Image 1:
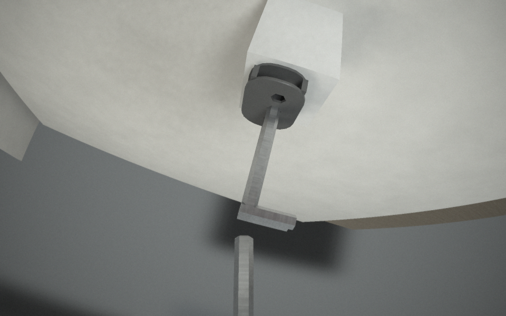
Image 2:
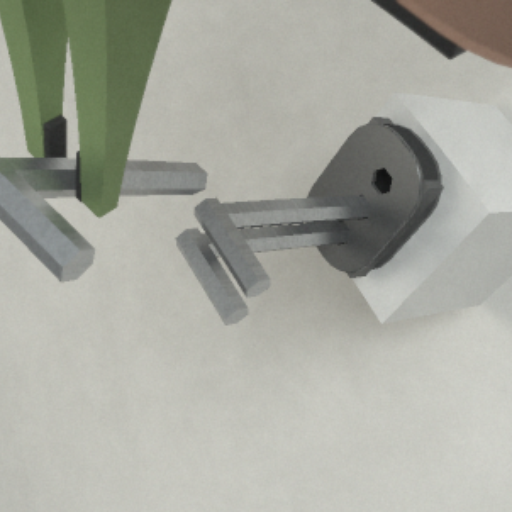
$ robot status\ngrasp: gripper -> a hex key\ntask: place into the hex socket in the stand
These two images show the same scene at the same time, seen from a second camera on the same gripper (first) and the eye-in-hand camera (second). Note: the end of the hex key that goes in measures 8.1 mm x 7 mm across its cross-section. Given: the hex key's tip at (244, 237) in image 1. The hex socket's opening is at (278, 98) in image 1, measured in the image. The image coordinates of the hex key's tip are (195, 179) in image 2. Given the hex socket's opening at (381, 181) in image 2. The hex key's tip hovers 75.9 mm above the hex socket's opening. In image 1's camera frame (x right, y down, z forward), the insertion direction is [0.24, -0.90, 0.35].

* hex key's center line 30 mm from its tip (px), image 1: (243, 306)
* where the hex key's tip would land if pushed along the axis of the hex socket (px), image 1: (280, 95)
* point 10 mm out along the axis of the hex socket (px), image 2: (360, 181)
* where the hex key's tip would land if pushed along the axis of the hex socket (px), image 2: (388, 173)
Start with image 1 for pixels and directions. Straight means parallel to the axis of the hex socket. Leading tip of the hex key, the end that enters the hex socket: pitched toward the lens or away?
Away
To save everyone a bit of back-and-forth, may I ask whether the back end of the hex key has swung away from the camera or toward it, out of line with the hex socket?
Toward
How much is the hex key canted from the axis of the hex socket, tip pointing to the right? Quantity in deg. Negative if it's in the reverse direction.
-13
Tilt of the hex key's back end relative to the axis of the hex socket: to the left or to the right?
right
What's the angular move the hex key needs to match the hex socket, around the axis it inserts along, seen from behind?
7 degrees clockwise
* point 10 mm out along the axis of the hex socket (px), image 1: (274, 113)
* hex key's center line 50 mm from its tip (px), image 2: (65, 177)
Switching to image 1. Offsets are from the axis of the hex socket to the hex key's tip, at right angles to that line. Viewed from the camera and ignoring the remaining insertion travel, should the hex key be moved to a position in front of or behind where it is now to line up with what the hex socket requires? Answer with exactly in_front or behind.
behind
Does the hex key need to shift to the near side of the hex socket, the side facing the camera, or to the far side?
far
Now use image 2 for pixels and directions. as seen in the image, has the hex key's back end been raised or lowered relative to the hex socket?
it's been raised.
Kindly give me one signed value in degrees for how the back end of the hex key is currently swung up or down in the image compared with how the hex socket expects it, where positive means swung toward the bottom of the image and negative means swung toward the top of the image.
-2°
